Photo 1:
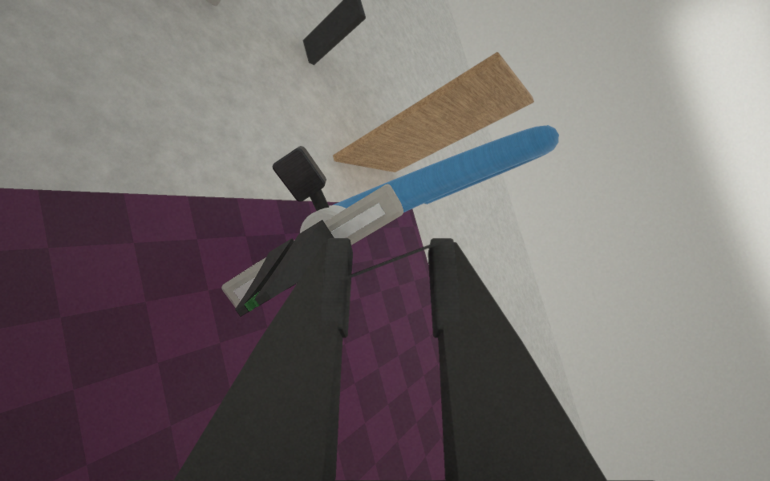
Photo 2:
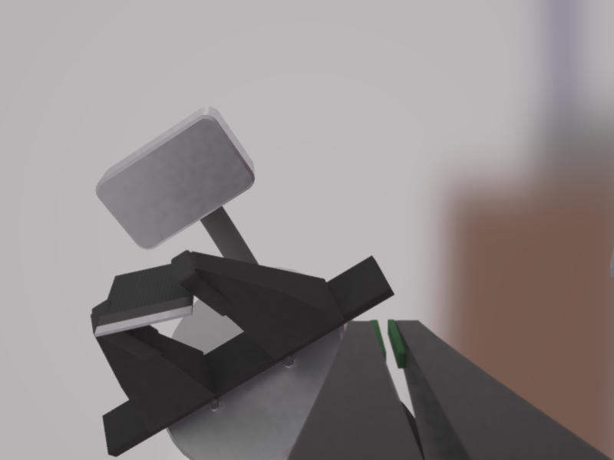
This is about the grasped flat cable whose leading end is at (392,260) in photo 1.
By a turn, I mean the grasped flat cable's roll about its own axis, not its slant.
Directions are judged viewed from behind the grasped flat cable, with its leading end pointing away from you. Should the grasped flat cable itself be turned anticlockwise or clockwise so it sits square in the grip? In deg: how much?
20.8° clockwise

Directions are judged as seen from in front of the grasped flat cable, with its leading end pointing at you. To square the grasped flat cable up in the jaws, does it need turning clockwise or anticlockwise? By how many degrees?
20.8° anticlockwise

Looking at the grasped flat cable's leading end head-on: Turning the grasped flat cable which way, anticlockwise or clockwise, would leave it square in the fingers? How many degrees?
20.8° anticlockwise

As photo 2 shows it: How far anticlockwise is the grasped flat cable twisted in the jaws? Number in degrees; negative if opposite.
-20.8
